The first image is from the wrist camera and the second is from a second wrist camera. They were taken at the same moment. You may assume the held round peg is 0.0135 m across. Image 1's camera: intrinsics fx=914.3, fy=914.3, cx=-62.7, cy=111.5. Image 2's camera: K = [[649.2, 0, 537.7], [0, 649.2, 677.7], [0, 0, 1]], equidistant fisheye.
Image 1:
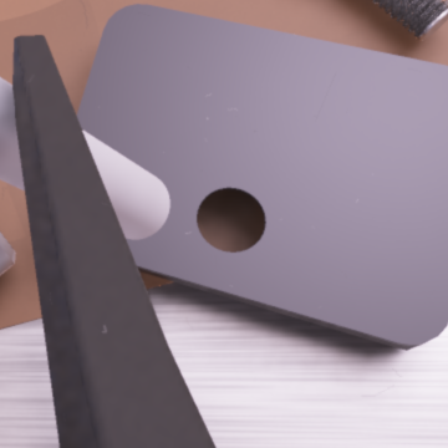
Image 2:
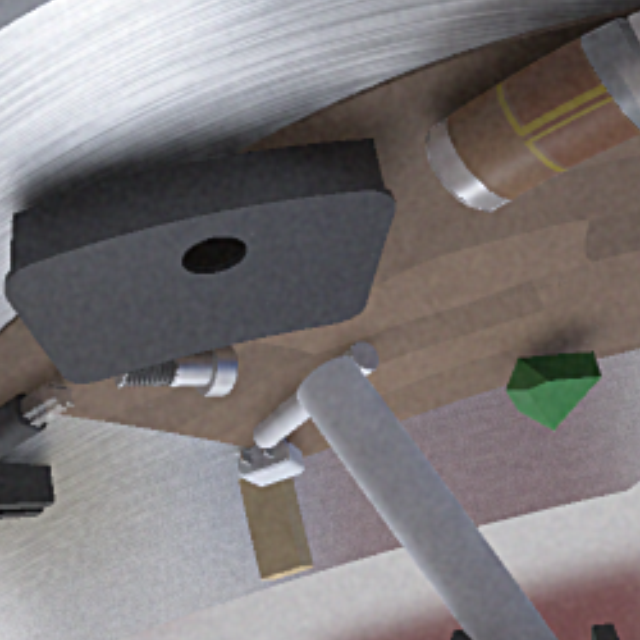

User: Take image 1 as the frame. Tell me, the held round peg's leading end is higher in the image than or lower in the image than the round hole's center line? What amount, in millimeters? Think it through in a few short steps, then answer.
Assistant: Tip at (136, 205), round hole at (231, 219)
Gap along the axis ≈ 44.2 mm
Pushed straight in, it lands at (140, 250)
Its miss has a component of 26.8 px down in the image
Scale that way ≈ 4.13 px/mm
Offset = 26.8 / 4.13 = 6.5 mm
Final answer: lower, 6.5 mm
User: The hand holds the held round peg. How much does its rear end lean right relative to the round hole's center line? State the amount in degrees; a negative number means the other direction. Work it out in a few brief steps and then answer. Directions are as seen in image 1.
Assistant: Tip at (136, 205)
50 mm back along its center line: (10, 136)
If it were straight, that would be at (129, 121)
The difference has a component of 121.3 px left
At about 6.72 px/mm, that's 121.3 / 6.72 = 18.1 mm
Its rear end leans asin(18.1 / 50) = 21° that way, so its tip points right
Final answer: -21
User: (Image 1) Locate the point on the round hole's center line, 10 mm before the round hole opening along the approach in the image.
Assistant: (234, 209)
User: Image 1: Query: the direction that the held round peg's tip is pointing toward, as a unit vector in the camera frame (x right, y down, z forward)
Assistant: [0.56, 0.29, 0.78]
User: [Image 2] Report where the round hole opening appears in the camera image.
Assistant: (214, 255)
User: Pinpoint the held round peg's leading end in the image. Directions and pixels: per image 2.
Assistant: (325, 379)
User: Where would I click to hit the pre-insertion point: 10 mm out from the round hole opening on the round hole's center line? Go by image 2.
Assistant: (218, 289)
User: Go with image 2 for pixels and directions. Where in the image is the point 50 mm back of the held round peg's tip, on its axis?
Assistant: (469, 578)
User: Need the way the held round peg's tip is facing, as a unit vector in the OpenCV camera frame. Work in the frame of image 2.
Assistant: [-0.58, -0.80, -0.15]
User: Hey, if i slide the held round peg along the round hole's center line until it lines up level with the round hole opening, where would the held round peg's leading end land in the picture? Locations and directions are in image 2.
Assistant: (292, 209)
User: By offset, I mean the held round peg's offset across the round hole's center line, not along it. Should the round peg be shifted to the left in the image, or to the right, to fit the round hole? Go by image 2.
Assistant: It should be shifted to the left.
